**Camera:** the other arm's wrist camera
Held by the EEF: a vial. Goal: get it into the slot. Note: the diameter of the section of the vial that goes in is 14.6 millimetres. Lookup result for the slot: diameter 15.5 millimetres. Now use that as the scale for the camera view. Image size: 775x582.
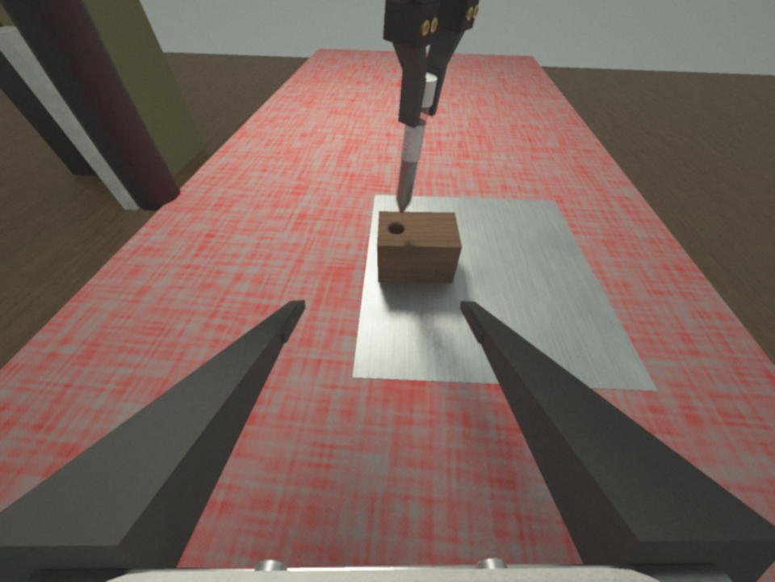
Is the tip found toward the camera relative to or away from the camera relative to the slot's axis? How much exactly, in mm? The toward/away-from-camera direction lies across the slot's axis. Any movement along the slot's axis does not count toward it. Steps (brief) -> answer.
Tip at (401, 212), slot at (396, 228)
Gap along the axis ≈ 19.5 mm
Pushed straight in, it lands at (400, 230)
Its miss has a component of 2.0 px toward the camera
Scale that way ≈ 0.68 px/mm
Offset = 2.0 / 0.68 = 2.9 mm
=> Toward, 2.9 mm

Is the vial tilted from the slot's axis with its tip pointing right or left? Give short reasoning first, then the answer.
Tip at (401, 212)
50 mm back along its center line: (410, 157)
If it were straight, that would be at (404, 156)
The difference has a component of 5.8 px right
At about 1.34 px/mm, that's 5.8 / 1.34 = 4.3 mm
Its tail end leans asin(4.3 / 50) = 5° that way, so its tip points left
=> Left

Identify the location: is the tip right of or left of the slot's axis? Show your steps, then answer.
Tip at (401, 212), slot at (396, 228)
Gap along the axis ≈ 19.5 mm
Pushed straight in, it lands at (400, 230)
Its miss has a component of 4.3 px right
Scale that way ≈ 1.08 px/mm
Offset = 4.3 / 1.08 = 4.0 mm
=> Right

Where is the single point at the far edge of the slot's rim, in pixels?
(396, 223)

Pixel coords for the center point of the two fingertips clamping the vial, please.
(417, 117)

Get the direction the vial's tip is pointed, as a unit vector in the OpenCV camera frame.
[-0.09, 0.62, 0.78]

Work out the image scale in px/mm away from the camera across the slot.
0.7

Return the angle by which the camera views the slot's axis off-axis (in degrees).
52°

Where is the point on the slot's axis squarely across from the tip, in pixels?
(396, 210)
